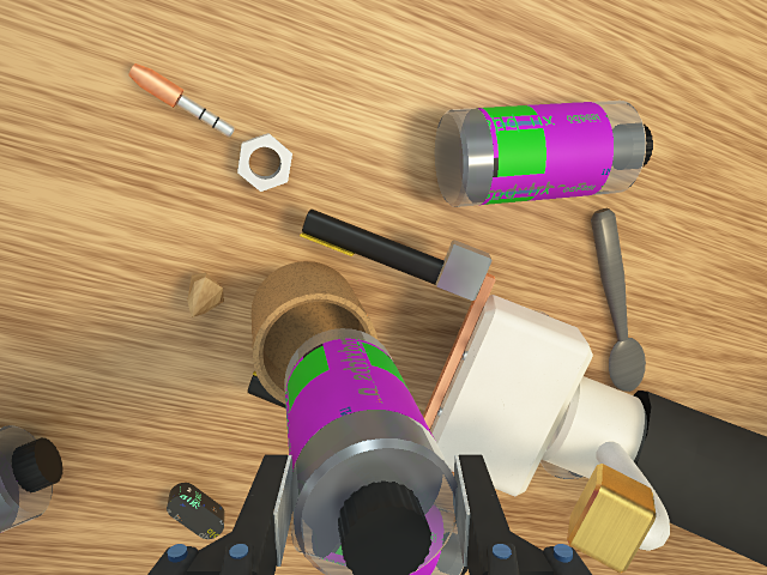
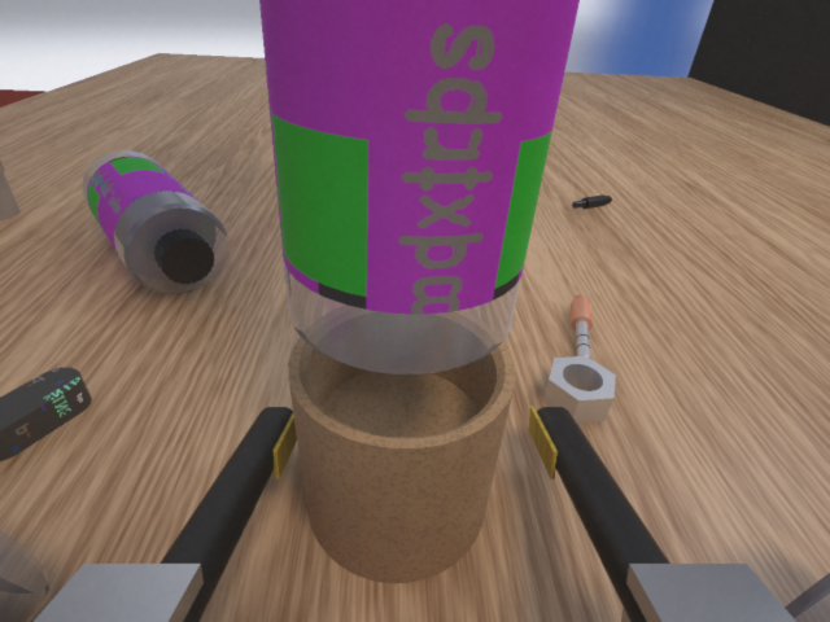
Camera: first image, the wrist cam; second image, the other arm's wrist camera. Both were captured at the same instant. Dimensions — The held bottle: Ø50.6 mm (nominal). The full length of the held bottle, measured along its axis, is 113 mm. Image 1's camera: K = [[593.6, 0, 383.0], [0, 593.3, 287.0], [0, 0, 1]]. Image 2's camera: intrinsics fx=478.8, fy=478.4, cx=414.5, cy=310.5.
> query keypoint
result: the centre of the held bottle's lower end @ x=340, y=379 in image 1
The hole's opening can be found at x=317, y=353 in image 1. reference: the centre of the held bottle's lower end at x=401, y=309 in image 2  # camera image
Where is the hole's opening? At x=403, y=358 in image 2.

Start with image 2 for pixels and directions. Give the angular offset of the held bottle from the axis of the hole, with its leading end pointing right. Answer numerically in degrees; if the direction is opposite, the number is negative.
-1.0

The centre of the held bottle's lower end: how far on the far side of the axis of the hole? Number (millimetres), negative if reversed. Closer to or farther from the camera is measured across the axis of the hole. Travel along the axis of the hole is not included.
-9

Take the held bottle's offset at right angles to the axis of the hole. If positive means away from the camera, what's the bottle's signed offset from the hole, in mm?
-9 mm

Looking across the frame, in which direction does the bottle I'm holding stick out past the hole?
To the left.

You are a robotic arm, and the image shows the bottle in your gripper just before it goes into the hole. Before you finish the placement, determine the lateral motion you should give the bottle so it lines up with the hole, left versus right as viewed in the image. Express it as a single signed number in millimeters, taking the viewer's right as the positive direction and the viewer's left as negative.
+1 mm

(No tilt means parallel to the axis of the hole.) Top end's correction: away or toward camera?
toward

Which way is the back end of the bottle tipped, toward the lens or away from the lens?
Away from the lens

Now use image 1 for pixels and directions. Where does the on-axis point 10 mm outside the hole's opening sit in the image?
x=319, y=361

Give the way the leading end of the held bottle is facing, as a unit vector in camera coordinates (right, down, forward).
[-0.19, -0.26, 0.95]

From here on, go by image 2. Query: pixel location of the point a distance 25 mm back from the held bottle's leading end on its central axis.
x=407, y=206

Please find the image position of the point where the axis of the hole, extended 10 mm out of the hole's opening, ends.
x=404, y=329

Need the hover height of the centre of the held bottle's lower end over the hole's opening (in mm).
22

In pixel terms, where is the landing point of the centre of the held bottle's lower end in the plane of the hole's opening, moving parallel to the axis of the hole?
x=398, y=380

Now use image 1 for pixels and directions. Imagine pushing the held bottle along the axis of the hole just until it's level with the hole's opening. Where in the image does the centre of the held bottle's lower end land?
x=333, y=359

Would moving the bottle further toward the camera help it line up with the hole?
Yes

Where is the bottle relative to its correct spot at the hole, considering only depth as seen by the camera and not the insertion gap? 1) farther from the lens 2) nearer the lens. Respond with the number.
1
